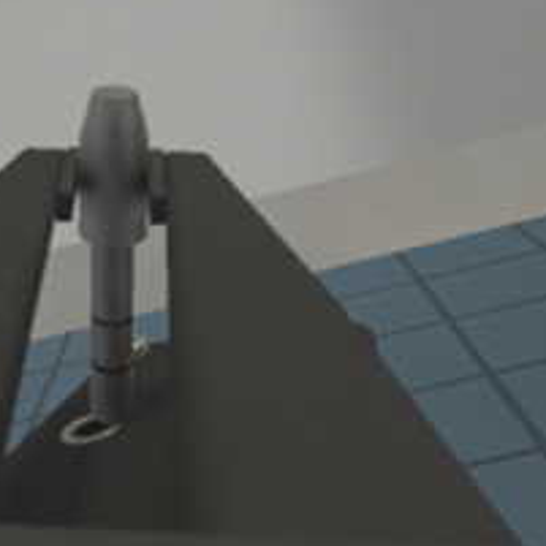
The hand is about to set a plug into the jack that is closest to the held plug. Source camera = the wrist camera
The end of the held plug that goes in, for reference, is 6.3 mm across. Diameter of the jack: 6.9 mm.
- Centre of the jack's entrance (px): [92, 427]
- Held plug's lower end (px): [111, 416]
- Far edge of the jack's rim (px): [90, 419]
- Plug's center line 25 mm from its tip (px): [112, 264]
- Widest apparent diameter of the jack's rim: 45 px
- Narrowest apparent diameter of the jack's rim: 17 px
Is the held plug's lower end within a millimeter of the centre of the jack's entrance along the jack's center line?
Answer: Yes
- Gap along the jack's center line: 0.9 mm
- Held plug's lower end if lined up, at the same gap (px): [90, 421]
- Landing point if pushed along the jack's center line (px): [112, 422]
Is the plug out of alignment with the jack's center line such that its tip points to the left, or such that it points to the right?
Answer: Left
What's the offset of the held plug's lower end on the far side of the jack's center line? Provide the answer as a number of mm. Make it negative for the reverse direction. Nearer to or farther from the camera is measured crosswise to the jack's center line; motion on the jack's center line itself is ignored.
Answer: -0.6
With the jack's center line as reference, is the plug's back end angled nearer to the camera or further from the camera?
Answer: Nearer
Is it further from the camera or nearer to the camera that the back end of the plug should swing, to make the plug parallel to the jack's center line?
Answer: Further
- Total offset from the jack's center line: 3.2 mm
